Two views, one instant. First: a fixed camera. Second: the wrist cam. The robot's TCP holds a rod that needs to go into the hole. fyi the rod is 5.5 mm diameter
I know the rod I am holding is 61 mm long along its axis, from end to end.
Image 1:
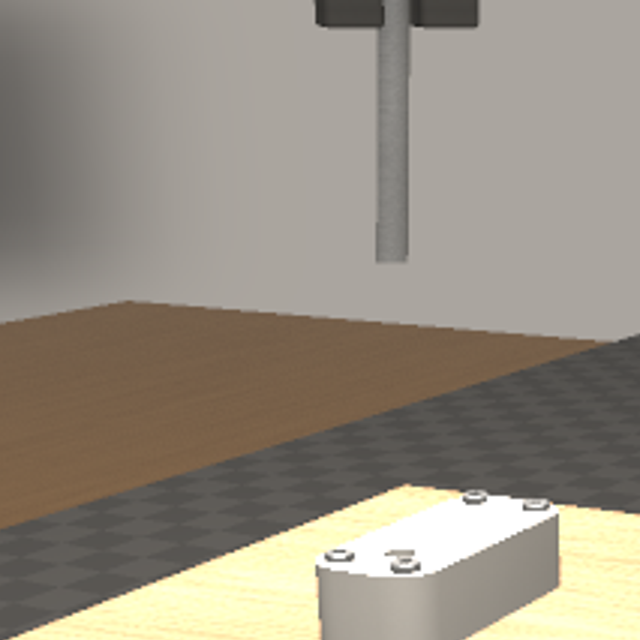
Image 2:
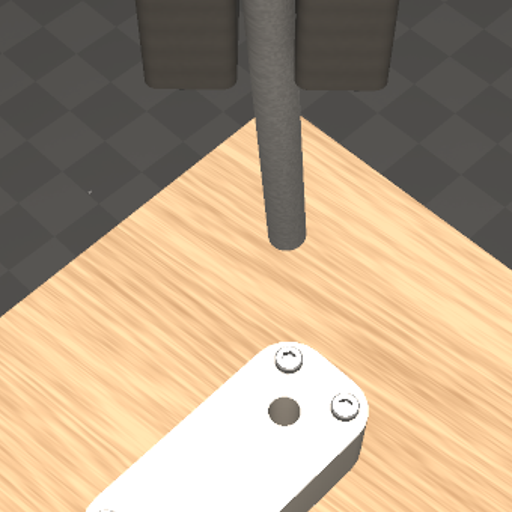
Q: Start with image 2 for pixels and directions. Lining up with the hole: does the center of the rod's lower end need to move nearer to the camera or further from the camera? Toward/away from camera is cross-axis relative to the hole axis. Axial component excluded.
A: Nearer
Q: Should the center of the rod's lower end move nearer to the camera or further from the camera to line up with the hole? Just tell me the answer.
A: Nearer
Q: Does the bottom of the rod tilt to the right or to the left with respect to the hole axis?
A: Right
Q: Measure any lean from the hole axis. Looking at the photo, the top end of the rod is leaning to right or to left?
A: left
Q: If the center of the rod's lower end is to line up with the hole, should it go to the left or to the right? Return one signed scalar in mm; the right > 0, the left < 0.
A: +1.1
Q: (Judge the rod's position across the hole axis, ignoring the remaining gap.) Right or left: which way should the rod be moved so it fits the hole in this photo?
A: right
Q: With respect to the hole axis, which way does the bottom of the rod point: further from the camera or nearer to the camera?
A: Further
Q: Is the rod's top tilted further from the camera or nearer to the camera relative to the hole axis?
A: Nearer
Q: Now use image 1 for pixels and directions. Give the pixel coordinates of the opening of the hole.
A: (400, 553)
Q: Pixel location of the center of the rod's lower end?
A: (392, 262)
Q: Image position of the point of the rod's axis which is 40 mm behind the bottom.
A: (393, 24)
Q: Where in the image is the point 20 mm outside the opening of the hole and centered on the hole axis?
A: (394, 449)
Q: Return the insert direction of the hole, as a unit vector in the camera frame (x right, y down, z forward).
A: [0.00, 0.95, 0.32]
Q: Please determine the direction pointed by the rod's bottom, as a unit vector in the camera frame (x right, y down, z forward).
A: [-0.04, 0.97, 0.23]
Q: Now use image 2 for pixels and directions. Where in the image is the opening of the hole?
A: (284, 411)
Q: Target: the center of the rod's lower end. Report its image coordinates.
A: (287, 234)
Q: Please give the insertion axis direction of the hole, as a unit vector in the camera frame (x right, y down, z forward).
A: [0.01, 0.46, 0.89]
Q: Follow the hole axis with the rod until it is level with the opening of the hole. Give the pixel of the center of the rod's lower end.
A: (279, 404)
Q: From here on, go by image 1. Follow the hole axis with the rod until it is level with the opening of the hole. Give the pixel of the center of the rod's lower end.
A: (407, 555)
